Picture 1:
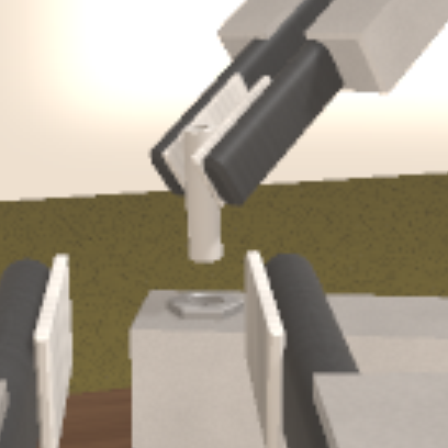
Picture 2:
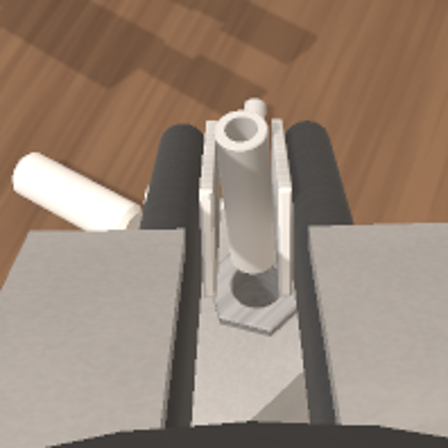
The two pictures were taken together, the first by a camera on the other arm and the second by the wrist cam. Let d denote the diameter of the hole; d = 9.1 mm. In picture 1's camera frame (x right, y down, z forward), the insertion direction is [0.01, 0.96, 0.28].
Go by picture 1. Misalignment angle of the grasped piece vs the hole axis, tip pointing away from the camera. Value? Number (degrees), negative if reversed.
5
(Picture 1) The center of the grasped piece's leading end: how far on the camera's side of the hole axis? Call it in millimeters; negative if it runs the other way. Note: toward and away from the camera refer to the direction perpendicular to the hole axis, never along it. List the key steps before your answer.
Picture 1: tip at (205, 256), hole at (204, 299)
Picture 2: tip at (253, 254), hole at (257, 283)
Let g be the gap along the axis, d the offset away from picture 1's camera, and s the offset to the right in picture 1
s ≈ 0.2 mm
In picture 1 it looks 10.2 mm out along the axis: 0.96 g + 0.28 d = 10.2
In picture 2 it looks -0.4 mm across the axis (right is positive): 0.74 d - 0.67 s = -0.4
Solving: g = 10.7 mm, d = -0.4 mm
=> 0.4
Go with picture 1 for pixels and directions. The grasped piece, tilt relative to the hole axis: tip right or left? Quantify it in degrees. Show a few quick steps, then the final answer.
Tip at (205, 256)
30 mm back along its center line: (199, 133)
If it were straight, that would be at (206, 130)
The difference has a component of 6.8 px left
At about 4.36 px/mm, that's 6.8 / 4.36 = 1.6 mm
Its top leans asin(1.6 / 30) = 3° that way, so its tip points right
=> Right, 3°
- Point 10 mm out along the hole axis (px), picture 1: (204, 259)
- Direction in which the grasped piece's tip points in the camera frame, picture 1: [0.07, 0.93, 0.36]
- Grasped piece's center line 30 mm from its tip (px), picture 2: (241, 135)
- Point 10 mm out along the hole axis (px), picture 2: (256, 256)
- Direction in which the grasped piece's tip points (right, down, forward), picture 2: [0.07, 0.64, 0.76]
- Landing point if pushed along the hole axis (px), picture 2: (254, 283)
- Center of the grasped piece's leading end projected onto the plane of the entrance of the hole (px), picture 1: (205, 300)
